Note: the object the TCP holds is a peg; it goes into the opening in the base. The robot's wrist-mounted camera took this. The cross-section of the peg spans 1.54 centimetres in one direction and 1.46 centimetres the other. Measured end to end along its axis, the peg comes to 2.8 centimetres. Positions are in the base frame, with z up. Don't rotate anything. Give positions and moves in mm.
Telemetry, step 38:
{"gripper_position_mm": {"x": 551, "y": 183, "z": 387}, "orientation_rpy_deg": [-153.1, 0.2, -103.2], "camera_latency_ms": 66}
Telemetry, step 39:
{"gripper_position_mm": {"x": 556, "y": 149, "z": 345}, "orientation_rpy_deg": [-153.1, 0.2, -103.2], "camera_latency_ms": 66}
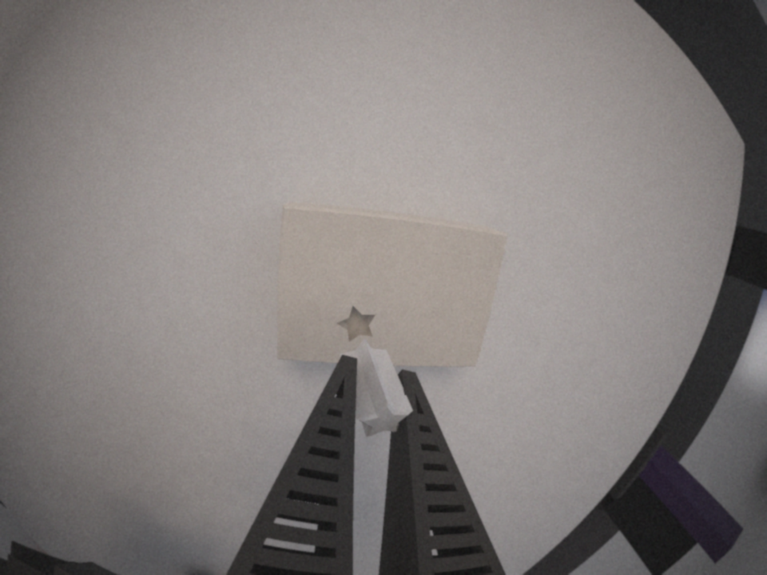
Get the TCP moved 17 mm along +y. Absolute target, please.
{"x": 556, "y": 166, "z": 345}

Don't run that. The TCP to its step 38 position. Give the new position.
{"x": 551, "y": 183, "z": 387}
